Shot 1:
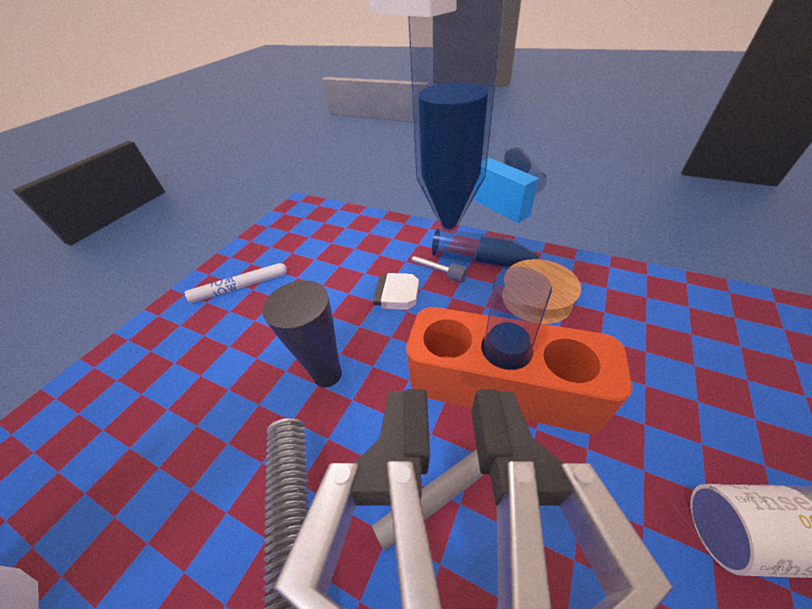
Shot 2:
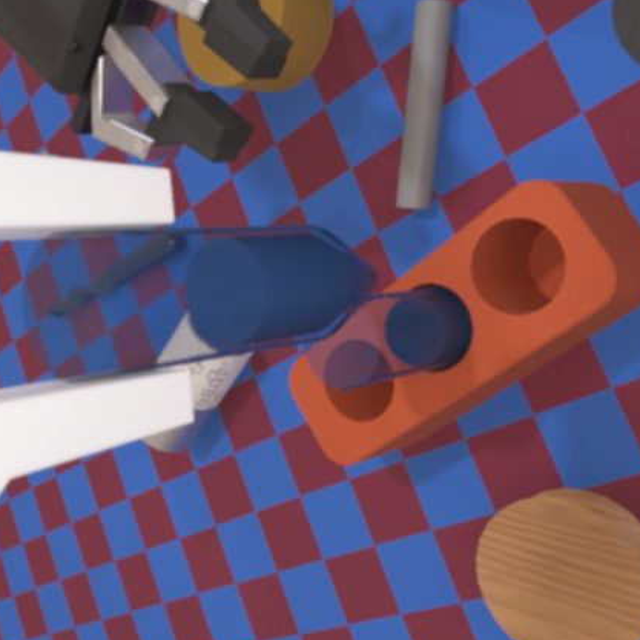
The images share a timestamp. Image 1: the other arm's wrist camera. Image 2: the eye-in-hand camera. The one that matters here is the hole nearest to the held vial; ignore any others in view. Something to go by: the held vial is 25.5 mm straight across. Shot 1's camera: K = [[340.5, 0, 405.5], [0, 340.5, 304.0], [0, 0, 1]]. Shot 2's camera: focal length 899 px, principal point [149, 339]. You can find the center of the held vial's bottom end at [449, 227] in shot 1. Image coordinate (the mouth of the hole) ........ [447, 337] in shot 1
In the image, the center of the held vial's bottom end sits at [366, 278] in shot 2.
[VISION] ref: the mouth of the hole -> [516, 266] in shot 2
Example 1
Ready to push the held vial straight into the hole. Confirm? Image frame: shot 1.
Yes. It's lined up and straight, so push it straight in.
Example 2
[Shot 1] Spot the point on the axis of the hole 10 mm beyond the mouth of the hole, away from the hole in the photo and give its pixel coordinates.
[447, 326]
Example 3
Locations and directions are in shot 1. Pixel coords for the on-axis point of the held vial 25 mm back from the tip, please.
[450, 168]
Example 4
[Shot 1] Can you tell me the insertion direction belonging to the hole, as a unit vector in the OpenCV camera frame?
[0.07, 0.68, 0.73]
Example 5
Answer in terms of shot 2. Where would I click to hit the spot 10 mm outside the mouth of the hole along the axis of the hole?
[500, 268]
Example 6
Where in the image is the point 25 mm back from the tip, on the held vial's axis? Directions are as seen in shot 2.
[300, 284]
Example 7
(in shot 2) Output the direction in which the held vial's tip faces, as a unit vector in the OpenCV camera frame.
[0.73, -0.10, 0.67]
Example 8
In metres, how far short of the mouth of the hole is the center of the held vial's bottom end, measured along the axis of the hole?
0.0765 m
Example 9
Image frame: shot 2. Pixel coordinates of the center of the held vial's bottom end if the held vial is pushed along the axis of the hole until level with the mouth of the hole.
[516, 263]
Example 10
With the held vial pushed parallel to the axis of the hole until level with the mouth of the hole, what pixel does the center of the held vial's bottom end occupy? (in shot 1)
[446, 338]
